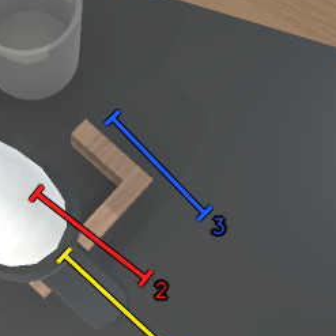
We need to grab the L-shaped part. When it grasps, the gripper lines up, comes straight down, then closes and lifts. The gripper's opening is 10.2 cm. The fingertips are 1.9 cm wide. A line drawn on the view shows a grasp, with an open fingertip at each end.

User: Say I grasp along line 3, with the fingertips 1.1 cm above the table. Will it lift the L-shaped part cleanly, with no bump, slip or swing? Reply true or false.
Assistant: false
